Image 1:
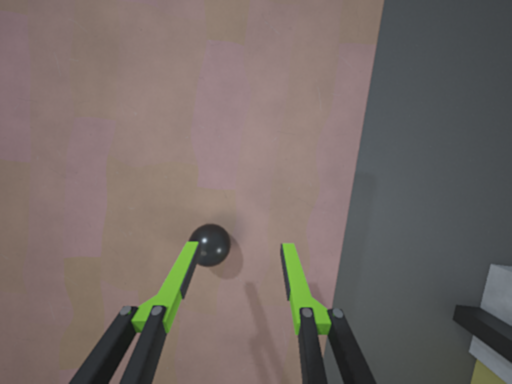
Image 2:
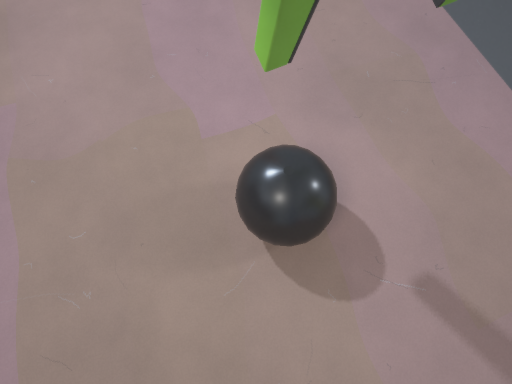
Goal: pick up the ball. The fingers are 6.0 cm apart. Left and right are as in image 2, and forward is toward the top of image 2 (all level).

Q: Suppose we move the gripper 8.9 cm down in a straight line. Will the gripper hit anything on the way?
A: Yes.
